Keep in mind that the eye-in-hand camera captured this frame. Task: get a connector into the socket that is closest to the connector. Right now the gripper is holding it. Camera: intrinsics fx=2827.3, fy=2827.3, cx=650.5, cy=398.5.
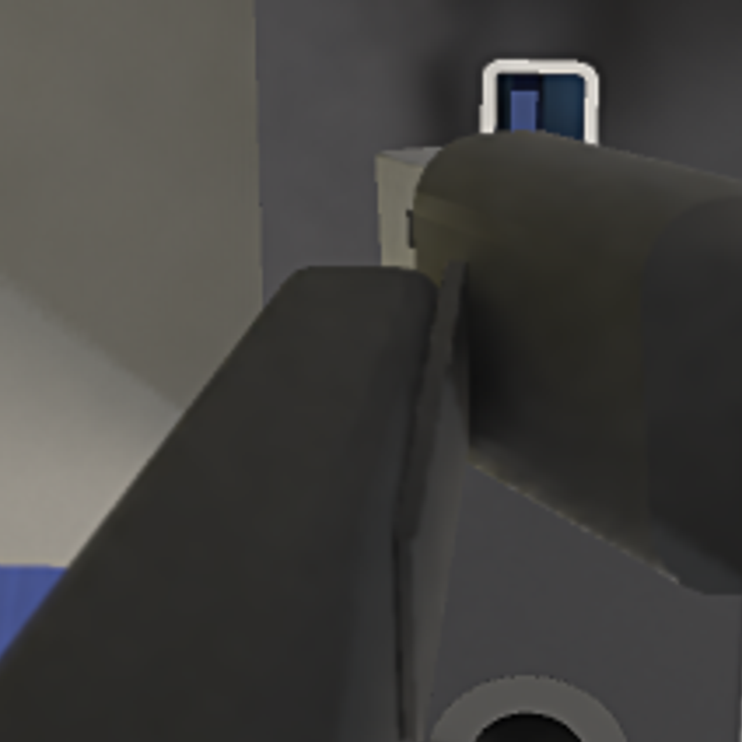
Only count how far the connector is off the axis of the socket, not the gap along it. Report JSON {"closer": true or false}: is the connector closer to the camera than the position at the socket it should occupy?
{"closer": false}

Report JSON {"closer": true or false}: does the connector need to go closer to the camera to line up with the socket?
{"closer": true}

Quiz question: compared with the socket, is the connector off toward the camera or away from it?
Away from it

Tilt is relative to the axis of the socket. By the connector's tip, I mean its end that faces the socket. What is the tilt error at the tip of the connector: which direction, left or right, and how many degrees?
Left, 21.2°

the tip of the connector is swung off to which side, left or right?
left

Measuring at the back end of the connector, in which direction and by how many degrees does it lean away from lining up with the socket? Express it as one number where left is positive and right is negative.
-21.2°

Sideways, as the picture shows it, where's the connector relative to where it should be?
Too far left

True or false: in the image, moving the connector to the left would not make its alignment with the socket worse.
False

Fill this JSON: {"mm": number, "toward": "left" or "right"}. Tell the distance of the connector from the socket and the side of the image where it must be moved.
{"mm": 5.3, "toward": "right"}

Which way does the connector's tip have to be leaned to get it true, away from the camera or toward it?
Toward

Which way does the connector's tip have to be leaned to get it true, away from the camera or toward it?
Toward
